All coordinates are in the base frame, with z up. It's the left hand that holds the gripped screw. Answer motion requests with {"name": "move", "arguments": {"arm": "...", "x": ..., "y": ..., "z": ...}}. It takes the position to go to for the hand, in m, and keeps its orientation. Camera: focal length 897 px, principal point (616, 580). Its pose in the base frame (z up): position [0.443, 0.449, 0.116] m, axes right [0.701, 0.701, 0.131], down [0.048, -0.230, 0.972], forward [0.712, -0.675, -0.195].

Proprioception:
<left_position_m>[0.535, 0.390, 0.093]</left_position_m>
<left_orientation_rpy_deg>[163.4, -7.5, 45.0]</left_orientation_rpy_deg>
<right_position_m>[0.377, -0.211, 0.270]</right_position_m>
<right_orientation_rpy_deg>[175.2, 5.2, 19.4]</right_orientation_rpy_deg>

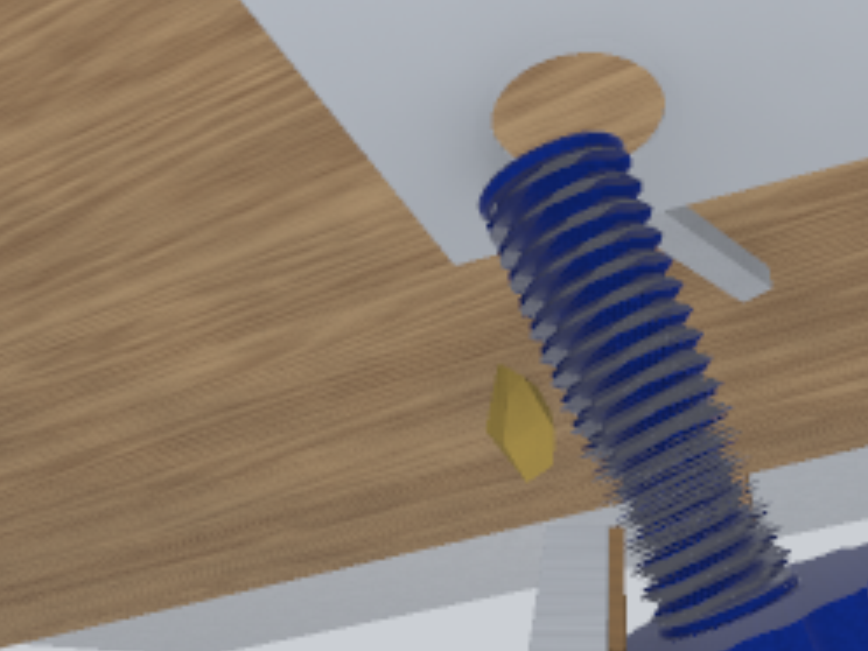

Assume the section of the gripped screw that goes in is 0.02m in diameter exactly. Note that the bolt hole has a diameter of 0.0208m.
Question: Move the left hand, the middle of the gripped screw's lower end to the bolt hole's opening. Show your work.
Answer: Now at [0.535, 0.390, 0.093]
Move by [0.001, 0.005, -0.003]
x: 0.535 + 0.001 = 0.536
y: 0.390 + 0.005 = 0.395
z: 0.093 - 0.003 = 0.090
=> {"name": "move", "arguments": {"arm": "left", "x": 0.536, "y": 0.395, "z": 0.090}}

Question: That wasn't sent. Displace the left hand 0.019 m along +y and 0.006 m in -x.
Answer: {"name": "move", "arguments": {"arm": "left", "x": 0.529, "y": 0.409, "z": 0.093}}

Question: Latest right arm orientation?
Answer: [175.2, 5.2, 19.4]
